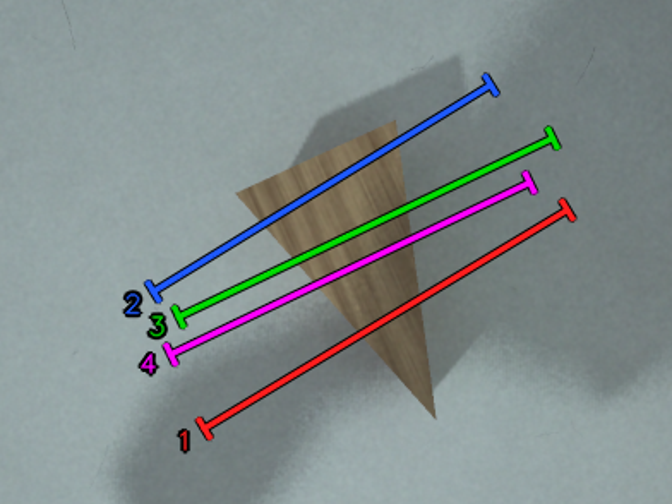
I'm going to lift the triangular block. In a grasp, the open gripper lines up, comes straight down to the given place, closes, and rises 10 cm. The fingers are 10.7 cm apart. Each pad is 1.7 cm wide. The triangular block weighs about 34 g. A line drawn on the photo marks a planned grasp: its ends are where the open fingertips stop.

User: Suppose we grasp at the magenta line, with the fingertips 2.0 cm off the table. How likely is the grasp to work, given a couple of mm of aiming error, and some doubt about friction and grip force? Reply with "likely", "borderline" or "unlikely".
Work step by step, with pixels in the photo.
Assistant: Open fingertips: [170, 354] and [529, 182]
Way in: clear.
The fingers overlap it by 1.7 cm from their tips.
Width at the pads: 3.1 cm
Once gripped, the pads press on it about 15° from head-on.
Weight: about 34 g
Center of mass: [360, 246], 0.4 cm horizontally from the middle of where it's gripped
The pads can hold that.
Answer: likely
